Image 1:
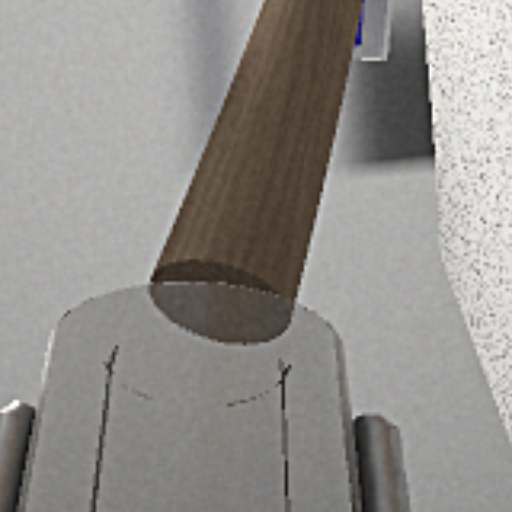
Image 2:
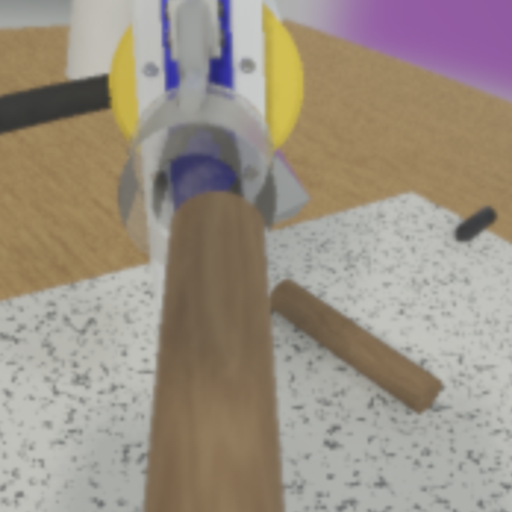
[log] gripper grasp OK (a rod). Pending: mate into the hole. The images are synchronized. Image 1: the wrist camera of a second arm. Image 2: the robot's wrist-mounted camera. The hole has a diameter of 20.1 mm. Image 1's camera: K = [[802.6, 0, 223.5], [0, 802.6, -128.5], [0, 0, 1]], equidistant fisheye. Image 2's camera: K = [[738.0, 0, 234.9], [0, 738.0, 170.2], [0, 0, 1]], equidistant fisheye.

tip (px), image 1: (218, 305)
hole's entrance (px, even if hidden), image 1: (196, 363)
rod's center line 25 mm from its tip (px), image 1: (261, 175)
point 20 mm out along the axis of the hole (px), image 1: (202, 238)
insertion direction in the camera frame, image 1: [-0.01, 0.41, -0.91]
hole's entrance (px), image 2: (197, 200)
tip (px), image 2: (217, 231)
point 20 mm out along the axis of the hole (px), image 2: (193, 236)
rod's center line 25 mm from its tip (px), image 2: (216, 316)
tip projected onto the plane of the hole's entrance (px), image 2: (217, 210)
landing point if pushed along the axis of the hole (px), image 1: (217, 380)

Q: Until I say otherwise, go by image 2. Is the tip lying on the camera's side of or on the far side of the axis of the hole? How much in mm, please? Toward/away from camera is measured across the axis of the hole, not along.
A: 1.9 mm to the far side

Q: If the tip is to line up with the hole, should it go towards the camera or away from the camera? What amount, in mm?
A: 1.9 mm towards

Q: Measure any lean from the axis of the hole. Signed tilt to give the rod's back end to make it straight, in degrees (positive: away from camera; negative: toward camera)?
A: -14°

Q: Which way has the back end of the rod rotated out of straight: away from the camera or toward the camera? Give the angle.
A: Away from the camera, 14°

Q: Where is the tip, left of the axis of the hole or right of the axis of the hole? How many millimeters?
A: 4.5 mm right

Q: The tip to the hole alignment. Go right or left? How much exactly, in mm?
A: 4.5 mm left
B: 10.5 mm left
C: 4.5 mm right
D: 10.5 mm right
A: A

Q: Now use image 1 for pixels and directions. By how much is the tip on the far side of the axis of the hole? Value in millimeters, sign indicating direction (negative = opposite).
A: 4.2

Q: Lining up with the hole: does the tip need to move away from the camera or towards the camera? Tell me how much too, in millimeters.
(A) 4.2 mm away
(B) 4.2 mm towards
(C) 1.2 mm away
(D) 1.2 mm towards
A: B
